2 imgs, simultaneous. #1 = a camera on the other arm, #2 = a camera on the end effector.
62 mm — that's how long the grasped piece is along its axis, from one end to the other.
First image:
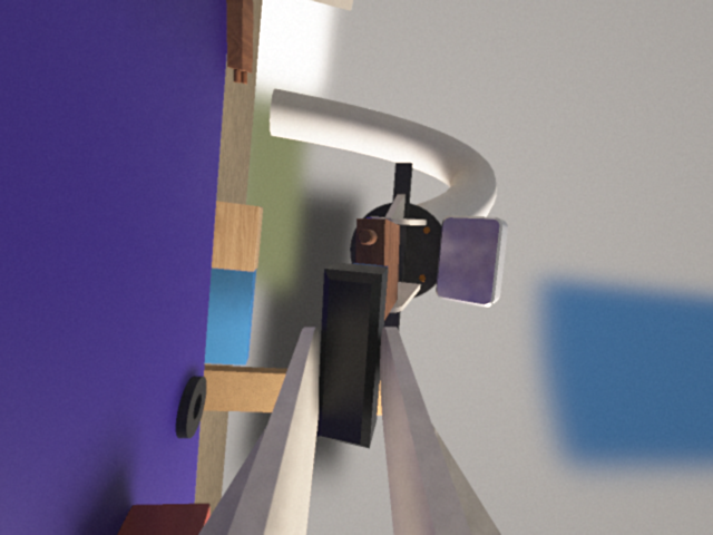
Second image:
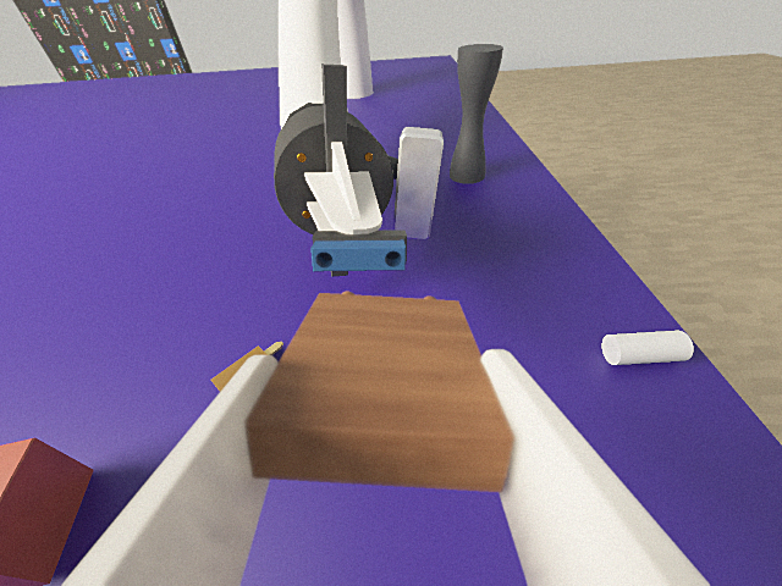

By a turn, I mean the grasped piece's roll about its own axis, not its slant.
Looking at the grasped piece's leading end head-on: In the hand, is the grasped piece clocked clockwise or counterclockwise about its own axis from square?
Counterclockwise
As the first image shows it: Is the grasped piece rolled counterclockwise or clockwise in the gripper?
Counterclockwise
